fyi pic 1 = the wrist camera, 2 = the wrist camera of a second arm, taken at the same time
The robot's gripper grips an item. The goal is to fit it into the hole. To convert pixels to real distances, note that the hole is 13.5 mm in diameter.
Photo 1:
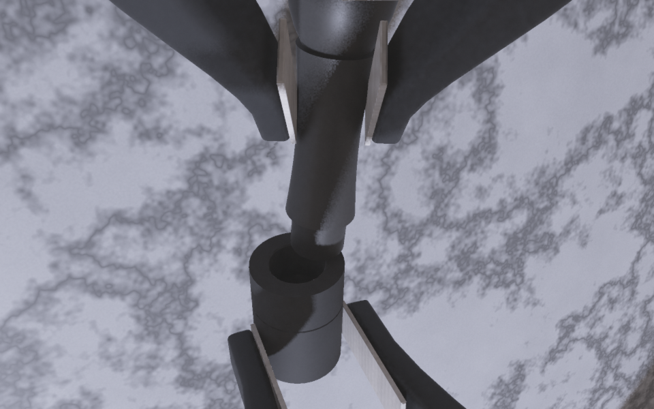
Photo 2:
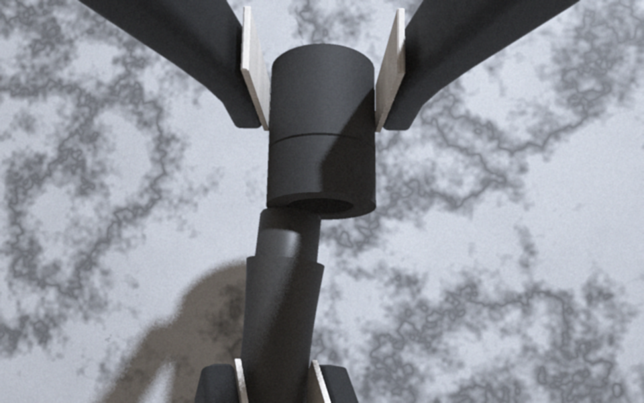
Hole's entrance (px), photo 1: (297, 262)
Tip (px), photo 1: (316, 244)
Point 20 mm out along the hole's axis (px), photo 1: (295, 194)
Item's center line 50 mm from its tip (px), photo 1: (337, 45)
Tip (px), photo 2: (291, 214)
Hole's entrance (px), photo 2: (321, 207)
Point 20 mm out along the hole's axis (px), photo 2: (319, 305)
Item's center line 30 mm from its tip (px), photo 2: (274, 359)
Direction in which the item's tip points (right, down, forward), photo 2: [0.09, -0.96, 0.25]
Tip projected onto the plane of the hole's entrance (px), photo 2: (291, 211)
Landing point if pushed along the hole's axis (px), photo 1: (316, 246)

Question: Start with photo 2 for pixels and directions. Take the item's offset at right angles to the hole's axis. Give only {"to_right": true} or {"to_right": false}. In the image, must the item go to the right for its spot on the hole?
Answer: {"to_right": true}

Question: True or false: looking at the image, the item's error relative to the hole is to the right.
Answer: False

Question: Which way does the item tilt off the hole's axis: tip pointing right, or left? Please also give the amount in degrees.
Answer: Right, 5°

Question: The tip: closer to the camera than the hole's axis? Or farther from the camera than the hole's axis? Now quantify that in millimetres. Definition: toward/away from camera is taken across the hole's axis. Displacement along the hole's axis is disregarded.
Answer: Farther, 4.2 mm

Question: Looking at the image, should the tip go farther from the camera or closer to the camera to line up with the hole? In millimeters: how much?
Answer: Closer, 4.2 mm

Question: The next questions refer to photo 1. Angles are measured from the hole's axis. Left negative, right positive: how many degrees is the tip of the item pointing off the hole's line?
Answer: -4°
